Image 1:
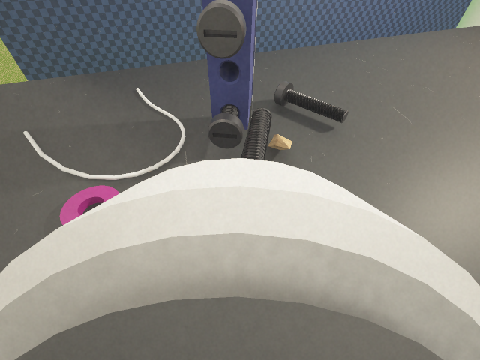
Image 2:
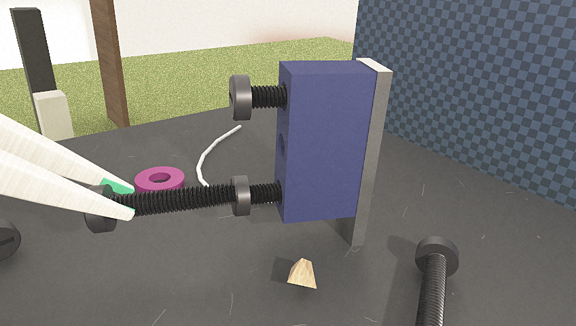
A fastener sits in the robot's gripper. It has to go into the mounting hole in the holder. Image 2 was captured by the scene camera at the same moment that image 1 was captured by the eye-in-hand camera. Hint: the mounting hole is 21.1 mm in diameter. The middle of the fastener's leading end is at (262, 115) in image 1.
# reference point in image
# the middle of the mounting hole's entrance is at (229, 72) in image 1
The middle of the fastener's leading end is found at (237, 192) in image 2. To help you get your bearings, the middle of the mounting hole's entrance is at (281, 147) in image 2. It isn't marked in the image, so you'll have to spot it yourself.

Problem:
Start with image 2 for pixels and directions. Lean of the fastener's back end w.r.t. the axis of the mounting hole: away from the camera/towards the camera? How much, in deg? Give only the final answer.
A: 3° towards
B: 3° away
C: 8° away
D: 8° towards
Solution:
C

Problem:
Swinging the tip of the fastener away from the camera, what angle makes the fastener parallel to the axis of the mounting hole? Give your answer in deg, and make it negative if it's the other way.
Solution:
+8

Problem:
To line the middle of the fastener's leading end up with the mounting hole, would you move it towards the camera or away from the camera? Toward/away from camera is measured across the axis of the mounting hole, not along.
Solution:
Away

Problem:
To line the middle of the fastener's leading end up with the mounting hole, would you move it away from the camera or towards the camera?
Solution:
Away

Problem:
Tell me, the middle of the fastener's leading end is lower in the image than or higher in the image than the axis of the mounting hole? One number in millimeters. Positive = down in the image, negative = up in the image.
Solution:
+36.6

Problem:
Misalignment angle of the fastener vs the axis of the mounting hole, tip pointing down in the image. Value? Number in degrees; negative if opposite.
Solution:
-2

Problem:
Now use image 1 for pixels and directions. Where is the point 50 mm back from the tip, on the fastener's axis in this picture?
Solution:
(254, 152)

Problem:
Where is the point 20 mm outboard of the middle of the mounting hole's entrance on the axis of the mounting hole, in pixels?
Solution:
(226, 81)

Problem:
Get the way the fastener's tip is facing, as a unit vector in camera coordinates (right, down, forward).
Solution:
[0.19, -0.78, 0.59]

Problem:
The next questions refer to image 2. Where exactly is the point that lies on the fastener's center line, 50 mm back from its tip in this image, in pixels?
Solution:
(175, 200)

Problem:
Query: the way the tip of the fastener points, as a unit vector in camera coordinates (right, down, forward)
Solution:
[0.99, -0.11, 0.11]

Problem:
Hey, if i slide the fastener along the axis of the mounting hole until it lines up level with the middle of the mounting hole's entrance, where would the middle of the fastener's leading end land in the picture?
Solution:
(290, 188)

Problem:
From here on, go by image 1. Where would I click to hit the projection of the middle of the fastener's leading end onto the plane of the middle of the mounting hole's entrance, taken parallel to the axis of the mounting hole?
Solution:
(263, 93)
